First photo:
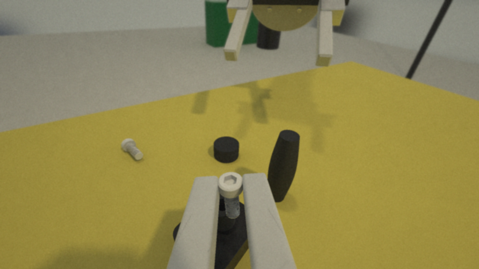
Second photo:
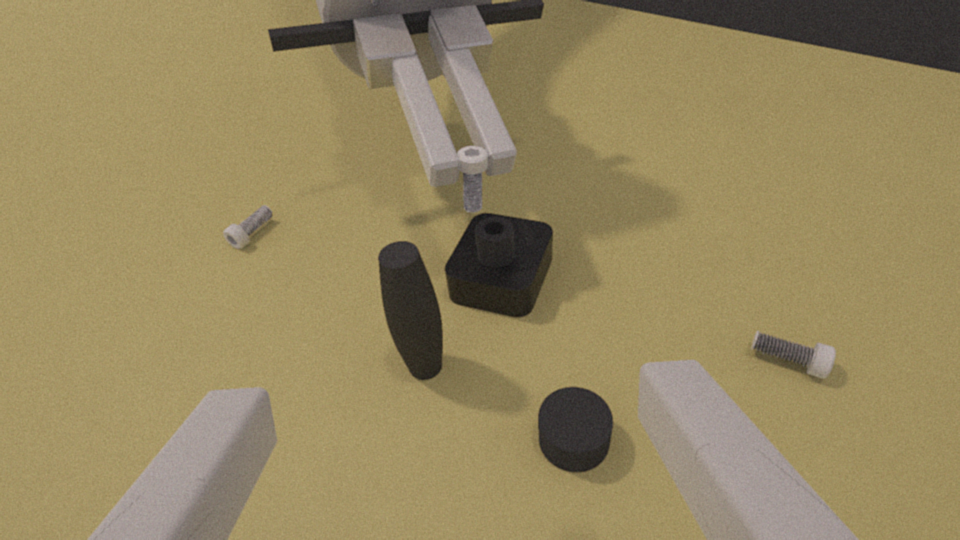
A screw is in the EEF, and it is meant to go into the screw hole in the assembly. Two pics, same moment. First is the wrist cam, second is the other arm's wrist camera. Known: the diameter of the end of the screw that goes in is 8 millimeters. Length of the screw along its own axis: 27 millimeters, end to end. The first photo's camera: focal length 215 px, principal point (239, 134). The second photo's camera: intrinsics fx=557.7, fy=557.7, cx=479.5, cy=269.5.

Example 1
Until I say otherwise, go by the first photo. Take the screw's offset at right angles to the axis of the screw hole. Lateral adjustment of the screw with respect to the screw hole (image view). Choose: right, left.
Left
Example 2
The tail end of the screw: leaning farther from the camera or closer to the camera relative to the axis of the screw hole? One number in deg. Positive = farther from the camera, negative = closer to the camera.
-0.4
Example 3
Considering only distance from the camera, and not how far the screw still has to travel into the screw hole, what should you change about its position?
Move it farther from the camera
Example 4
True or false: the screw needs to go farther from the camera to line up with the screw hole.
True
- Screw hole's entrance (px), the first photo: (222, 204)
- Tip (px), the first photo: (232, 212)
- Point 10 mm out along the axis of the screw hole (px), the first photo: (222, 193)
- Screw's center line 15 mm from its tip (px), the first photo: (231, 195)
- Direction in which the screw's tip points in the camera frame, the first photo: [0.03, 0.81, 0.58]
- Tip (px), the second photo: (473, 207)
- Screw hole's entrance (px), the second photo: (494, 228)
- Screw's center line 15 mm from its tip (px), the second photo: (472, 177)
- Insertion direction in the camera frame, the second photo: [0.08, 0.72, 0.69]
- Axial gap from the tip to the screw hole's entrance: 6.0 mm
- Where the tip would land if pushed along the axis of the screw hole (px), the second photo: (474, 218)
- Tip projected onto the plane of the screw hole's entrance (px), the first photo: (232, 218)
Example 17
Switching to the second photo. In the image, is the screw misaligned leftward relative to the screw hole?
Yes
